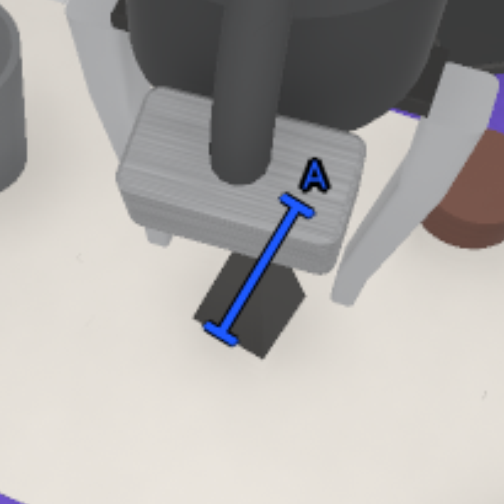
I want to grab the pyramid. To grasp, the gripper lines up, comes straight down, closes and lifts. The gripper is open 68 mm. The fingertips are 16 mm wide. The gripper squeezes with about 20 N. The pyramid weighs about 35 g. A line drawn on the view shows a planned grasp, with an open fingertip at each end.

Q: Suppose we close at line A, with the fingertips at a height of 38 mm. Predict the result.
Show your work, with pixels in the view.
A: Open fingertips: (220, 333) and (297, 205)
Way in: clear.
The fingers overlap it by 30 mm from their tips.
Width at the pads: 20 mm
Once gripped, the pads press on it about 10° from head-on.
Weight: about 35 g
Center of mass: (251, 285), 3 mm horizontally from the middle of where it's gripped
The pads can hold that.
Answer: It's held firmly, and lifts cleanly.
